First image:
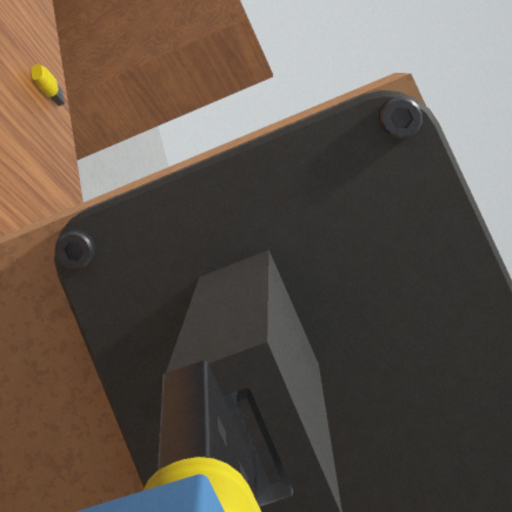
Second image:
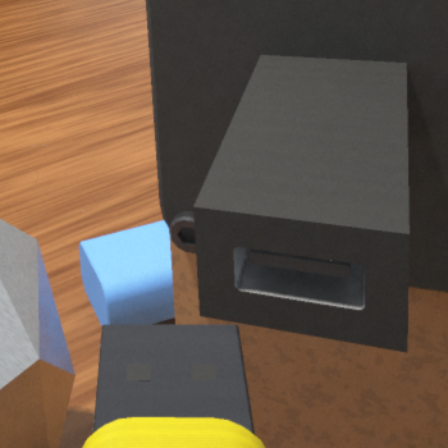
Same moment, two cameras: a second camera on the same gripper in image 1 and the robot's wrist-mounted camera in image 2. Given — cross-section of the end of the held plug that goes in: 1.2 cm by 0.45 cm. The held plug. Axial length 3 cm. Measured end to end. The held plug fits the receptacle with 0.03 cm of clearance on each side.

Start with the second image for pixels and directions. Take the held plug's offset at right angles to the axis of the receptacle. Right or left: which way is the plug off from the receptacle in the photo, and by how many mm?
Left, 9.3 mm

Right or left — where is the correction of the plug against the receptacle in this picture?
Right

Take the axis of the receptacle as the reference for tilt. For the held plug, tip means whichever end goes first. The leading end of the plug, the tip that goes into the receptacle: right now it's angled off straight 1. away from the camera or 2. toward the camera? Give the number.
1

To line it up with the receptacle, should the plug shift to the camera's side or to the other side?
the camera's side

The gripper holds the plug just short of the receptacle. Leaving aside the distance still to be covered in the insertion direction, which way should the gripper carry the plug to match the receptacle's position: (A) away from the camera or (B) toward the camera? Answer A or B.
B

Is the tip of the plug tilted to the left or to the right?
The tip is tilted to the left.

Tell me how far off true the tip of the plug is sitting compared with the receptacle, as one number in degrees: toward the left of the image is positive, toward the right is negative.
16°

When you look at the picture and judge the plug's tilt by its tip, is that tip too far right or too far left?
The tip is too far left.

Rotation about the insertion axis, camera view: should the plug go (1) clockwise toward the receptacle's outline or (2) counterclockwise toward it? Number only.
2
